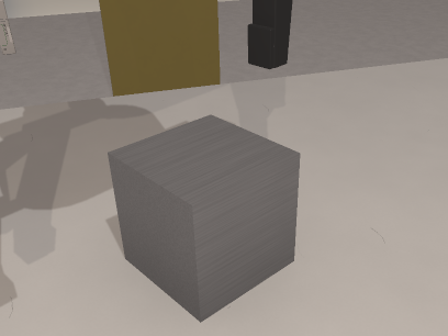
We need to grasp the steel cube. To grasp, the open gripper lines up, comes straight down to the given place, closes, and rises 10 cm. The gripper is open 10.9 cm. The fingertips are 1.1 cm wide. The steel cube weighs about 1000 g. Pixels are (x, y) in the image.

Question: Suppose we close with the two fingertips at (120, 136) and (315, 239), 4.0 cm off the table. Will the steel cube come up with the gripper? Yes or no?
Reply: Yes
